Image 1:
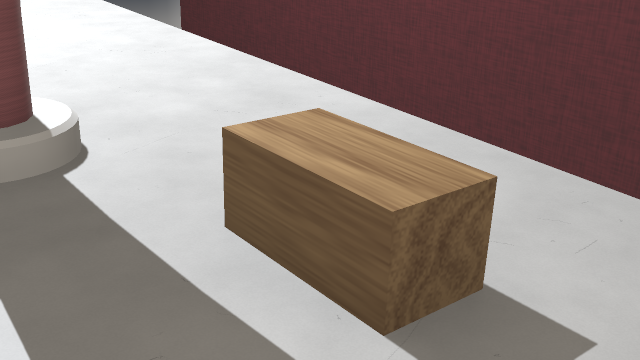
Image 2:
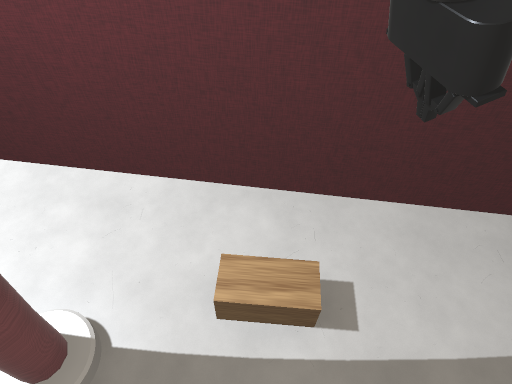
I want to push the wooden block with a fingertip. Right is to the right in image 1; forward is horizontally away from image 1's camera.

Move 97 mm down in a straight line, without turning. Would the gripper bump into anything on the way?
No.
